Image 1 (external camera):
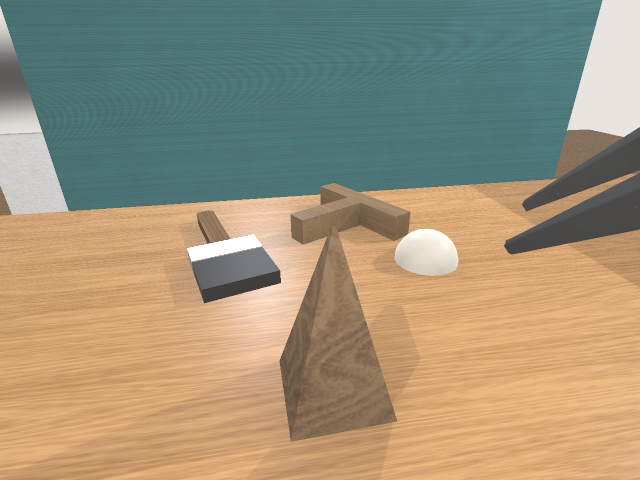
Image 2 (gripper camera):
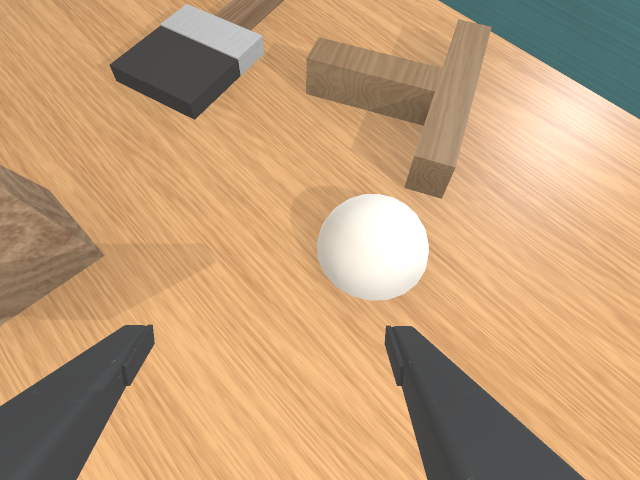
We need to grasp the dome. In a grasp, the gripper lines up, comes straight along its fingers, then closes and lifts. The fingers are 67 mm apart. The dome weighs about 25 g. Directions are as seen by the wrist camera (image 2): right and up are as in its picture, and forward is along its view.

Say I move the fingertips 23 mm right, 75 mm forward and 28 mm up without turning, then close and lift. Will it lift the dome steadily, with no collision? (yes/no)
no

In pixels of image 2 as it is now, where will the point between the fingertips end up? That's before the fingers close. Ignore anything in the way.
[338, 239]

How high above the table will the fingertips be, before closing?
16 mm

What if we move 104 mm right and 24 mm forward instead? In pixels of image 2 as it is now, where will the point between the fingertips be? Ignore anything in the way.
[581, 319]

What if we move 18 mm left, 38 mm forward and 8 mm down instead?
[233, 334]

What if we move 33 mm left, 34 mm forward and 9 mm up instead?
[190, 289]

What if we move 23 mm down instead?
[271, 414]

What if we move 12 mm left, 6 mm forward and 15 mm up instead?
[233, 281]

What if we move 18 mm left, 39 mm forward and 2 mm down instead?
[234, 318]

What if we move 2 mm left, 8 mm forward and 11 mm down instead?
[265, 363]
